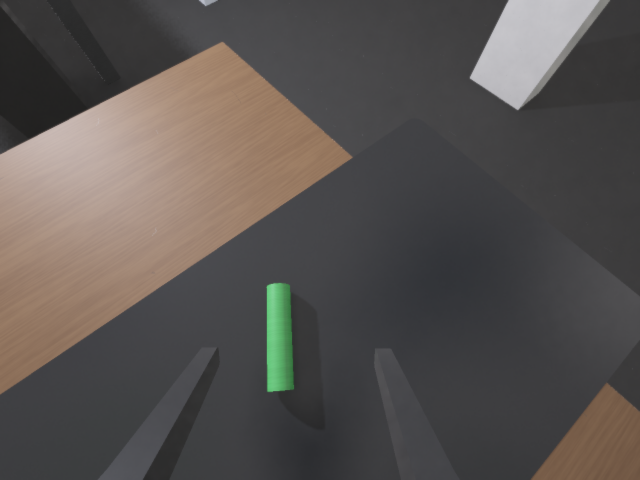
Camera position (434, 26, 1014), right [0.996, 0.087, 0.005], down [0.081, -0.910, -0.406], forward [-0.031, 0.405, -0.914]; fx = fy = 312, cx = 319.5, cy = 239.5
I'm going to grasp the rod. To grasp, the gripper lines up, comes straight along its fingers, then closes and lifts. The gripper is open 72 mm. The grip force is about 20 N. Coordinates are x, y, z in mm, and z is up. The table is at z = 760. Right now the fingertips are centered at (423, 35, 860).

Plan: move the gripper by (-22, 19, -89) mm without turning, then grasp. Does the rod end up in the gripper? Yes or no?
Yes

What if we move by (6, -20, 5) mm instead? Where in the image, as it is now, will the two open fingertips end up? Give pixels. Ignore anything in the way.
(218, 404) and (389, 405)

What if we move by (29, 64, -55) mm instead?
(301, 267) and (403, 268)
